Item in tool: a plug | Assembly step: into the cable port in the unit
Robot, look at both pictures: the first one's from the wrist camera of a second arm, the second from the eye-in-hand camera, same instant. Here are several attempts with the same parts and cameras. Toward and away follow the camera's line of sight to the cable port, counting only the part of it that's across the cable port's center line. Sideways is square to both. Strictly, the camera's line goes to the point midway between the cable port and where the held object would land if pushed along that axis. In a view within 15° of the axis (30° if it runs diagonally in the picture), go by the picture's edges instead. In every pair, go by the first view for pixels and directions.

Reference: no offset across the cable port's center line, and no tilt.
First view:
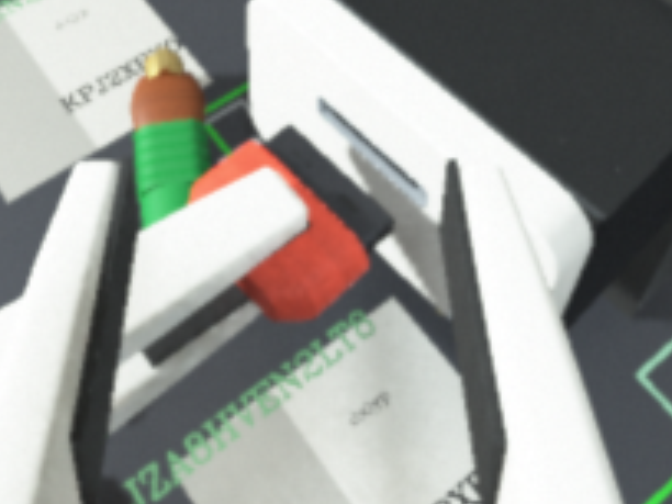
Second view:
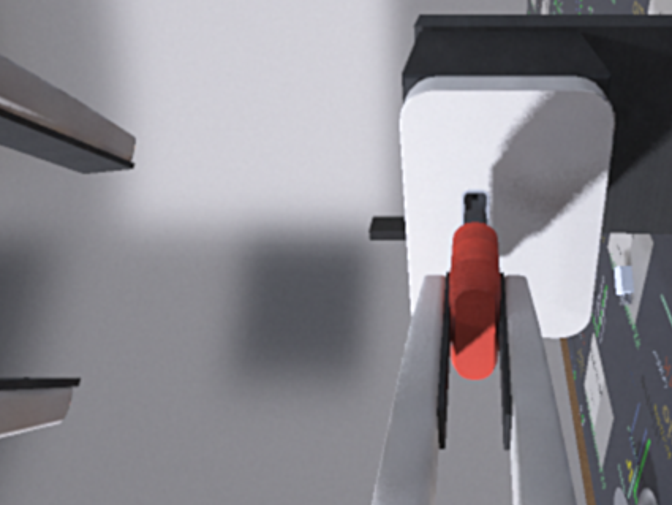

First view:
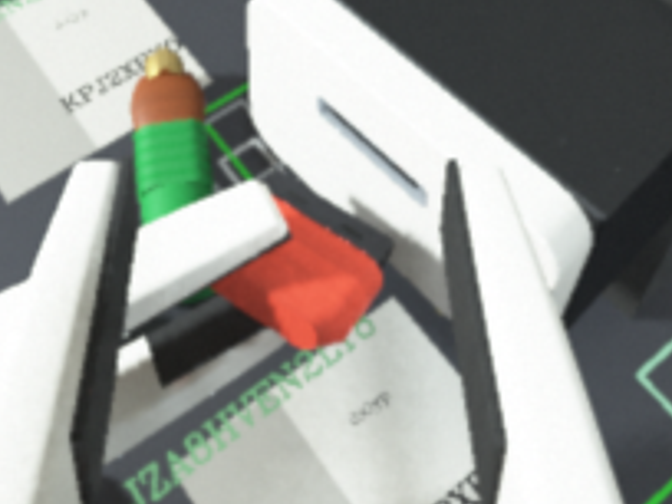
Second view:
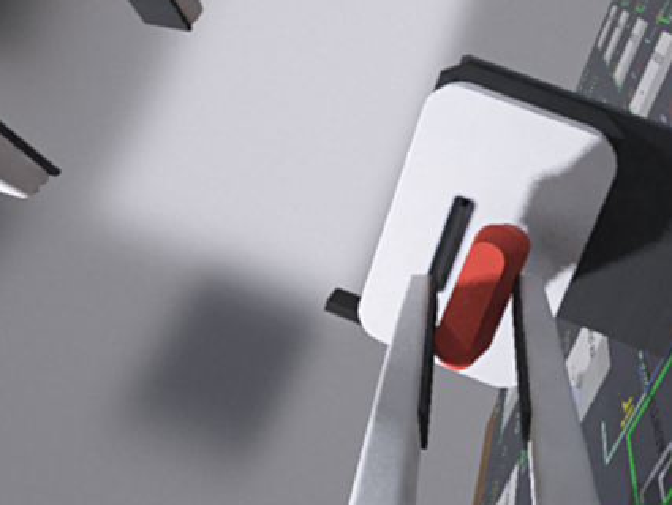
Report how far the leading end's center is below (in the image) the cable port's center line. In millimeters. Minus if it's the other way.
+5.0
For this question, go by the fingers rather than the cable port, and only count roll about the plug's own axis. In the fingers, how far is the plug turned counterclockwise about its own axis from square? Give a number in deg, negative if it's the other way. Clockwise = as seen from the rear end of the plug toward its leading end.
-23
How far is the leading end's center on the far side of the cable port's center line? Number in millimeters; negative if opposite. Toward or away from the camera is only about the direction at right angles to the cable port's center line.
+18.1
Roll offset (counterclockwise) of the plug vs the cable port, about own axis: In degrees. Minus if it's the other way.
0
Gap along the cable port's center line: 9.9 mm
